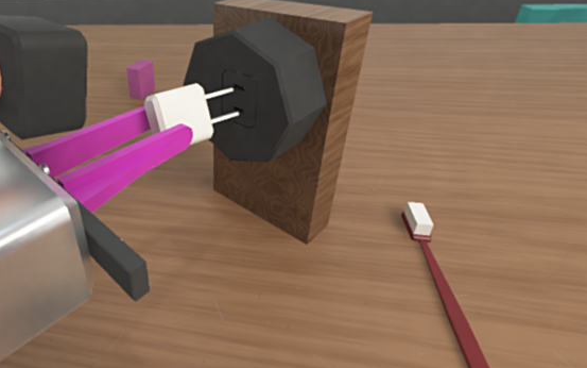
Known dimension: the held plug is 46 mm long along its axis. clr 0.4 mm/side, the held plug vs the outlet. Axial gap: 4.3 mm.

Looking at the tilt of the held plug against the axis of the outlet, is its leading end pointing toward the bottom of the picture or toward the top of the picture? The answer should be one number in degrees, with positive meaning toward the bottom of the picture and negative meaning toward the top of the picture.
+8
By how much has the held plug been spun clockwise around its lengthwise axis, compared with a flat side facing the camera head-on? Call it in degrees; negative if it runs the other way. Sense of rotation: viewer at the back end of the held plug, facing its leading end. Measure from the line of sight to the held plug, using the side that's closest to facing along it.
+5
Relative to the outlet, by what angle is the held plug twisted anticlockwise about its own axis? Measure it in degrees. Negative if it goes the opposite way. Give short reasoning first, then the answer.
Across its leading end, its midline runs from [229, 88] to [236, 114]
Matched to the outlet, that would run from [233, 89] to [232, 113]
So it's rolled about 25° anticlockwise
Answer: +25
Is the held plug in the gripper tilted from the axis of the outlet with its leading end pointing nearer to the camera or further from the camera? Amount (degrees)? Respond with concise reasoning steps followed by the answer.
Leading end at [232, 101]
30 mm back along its center line: [183, 116]
If it were straight, that would be at [192, 121]
The difference has a component of 7.2 px further from the camera
At about 1.24 px/mm, that's 7.2 / 1.24 = 5.8 mm
Its back end leans asin(5.8 / 30) = 11° that way, so its leading end points nearer to the camera
Answer: Nearer, 11 degrees
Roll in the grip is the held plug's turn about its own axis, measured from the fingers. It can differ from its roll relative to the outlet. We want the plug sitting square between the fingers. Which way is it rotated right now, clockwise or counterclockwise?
Right now it's rotated counterclockwise, by 25°.
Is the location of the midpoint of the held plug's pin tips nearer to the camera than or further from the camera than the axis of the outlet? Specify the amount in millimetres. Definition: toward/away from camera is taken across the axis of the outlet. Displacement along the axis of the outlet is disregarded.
Further, 0.1 mm
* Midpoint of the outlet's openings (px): [238, 99]
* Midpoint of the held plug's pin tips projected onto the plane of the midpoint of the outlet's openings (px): [238, 99]
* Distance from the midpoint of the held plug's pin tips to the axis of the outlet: 0.1 mm
